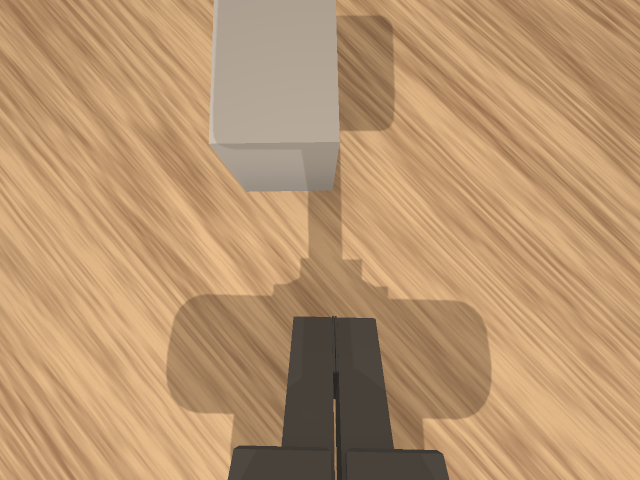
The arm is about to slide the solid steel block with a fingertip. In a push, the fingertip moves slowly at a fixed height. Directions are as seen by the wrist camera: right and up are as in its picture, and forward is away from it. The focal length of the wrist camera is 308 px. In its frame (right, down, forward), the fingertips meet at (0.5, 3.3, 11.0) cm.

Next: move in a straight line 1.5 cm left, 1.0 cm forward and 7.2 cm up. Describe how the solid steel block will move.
It slides along with almost no turn.
